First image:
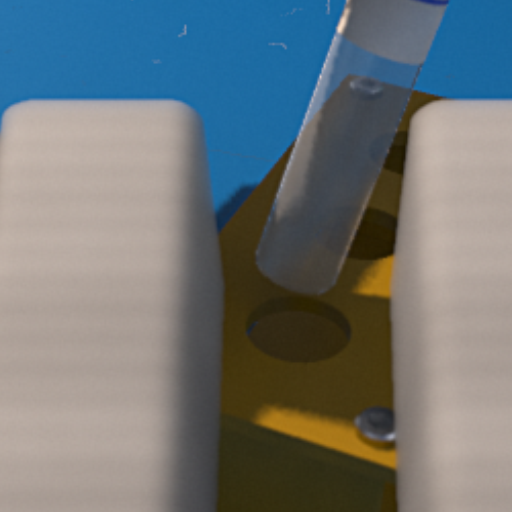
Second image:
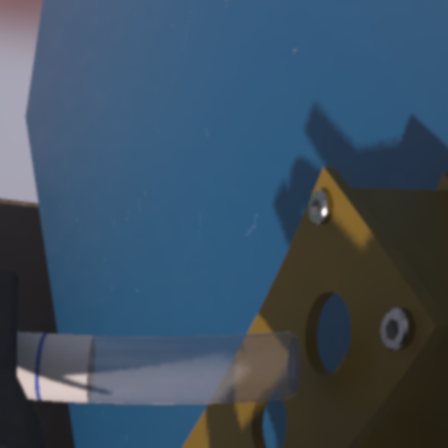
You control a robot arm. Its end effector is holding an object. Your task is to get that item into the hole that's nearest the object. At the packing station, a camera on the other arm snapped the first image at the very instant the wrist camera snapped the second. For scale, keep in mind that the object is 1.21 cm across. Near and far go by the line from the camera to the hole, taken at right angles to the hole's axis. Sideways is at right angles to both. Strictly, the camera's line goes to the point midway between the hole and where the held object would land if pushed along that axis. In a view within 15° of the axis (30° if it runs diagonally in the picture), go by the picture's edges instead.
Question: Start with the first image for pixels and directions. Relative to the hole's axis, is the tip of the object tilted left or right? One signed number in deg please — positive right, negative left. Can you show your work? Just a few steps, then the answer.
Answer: Tip at (293, 273)
30 mm back along its center line: (367, 79)
If it were straight, that would be at (309, 83)
The difference has a component of 58.5 px right
At about 7.71 px/mm, that's 58.5 / 7.71 = 7.6 mm
Its rear end leans asin(7.6 / 30) = 15° that way, so its tip points left
Answer: -15
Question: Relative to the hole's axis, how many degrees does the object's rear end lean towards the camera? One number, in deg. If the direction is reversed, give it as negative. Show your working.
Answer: If it were straight, the object would be seen about 54° from end-on
It's seen about 65° from end-on
Its rear end leans 65 - 54 = 11° away from the camera, so its tip points towards the camera
Answer: -11
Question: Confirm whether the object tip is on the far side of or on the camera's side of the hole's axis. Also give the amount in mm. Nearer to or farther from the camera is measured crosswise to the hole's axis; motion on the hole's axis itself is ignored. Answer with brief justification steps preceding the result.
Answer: The first image: tip at (293, 273), hole at (298, 328)
The second image: tip at (294, 365), hole at (326, 333)
Let g be the gap along the axis, d the offset away from the first image's camera, and s the offset to the right in the first image
s ≈ -1.4 mm
In the first image it looks 7.8 mm out along the axis: 0.78 g + 0.63 d = 7.8
In the second image it looks 5.3 mm across the axis (down is positive): 0.88 d - 0.48 s = 5.3
Solving: g = 5.8 mm, d = 5.3 mm
Answer: 5.3 mm to the far side
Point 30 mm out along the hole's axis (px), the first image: (314, 145)
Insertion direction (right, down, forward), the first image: [-0.07, 0.76, 0.65]
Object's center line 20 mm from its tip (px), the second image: (178, 370)
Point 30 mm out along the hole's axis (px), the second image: (166, 336)
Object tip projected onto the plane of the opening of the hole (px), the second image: (321, 363)
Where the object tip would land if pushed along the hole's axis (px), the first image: (290, 305)
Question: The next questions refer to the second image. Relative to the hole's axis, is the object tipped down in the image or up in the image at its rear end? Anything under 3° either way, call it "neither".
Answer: neither
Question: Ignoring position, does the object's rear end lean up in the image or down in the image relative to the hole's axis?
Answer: Down
